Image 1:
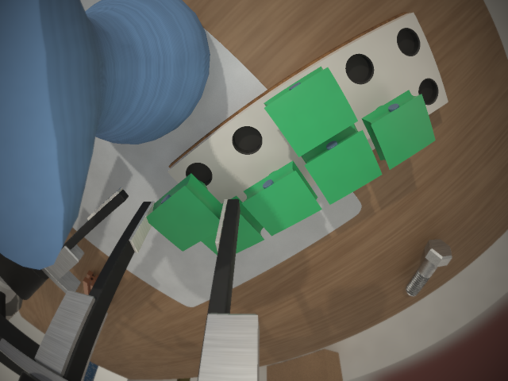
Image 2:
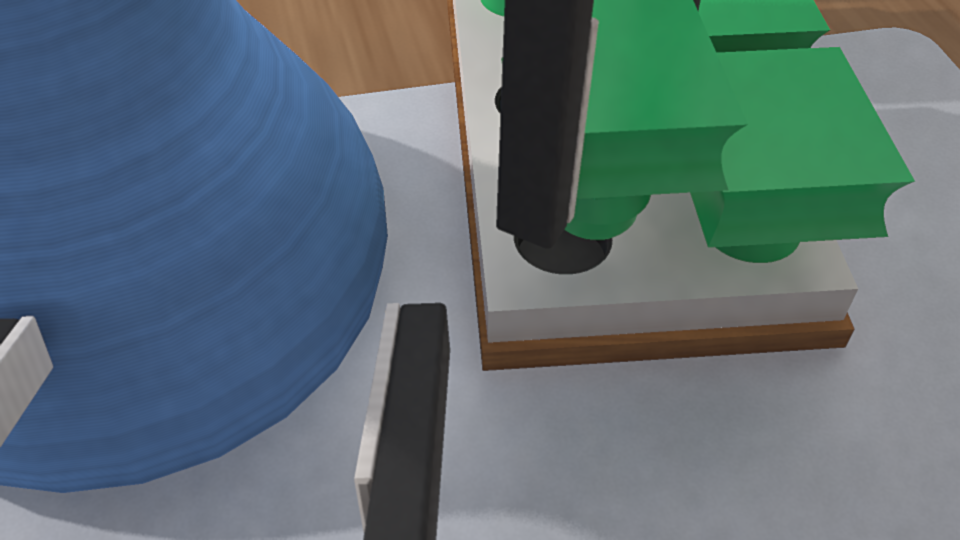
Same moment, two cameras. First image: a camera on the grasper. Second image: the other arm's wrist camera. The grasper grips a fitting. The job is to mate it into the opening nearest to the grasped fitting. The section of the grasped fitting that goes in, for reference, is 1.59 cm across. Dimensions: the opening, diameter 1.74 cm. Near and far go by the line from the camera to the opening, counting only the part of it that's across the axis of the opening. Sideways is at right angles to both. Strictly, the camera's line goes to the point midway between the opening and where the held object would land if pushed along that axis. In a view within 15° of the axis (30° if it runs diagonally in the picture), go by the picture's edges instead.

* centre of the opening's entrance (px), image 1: [198, 175]
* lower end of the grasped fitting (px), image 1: [196, 189]
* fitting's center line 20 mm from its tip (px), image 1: [189, 207]
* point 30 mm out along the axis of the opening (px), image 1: [187, 199]
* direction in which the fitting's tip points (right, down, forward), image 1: [0.02, -0.53, 0.85]
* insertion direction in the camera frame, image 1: [0.03, -0.52, 0.85]
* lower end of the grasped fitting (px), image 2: [593, 209]
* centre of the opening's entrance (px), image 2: [562, 237]
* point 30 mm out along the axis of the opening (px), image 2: [574, 115]
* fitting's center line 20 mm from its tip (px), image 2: [606, 124]
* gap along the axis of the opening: 10.3 mm
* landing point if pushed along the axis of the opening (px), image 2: [588, 247]
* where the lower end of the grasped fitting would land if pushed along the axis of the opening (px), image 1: [200, 182]
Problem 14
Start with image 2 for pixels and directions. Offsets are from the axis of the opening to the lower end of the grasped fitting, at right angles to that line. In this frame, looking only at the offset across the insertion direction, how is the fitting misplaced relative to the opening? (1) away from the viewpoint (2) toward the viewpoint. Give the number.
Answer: 2
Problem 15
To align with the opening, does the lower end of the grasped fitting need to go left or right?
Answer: left
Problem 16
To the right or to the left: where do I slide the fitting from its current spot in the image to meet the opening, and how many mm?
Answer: To the left, 5.1 mm
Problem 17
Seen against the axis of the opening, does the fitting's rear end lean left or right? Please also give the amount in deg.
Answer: right, 0.8°
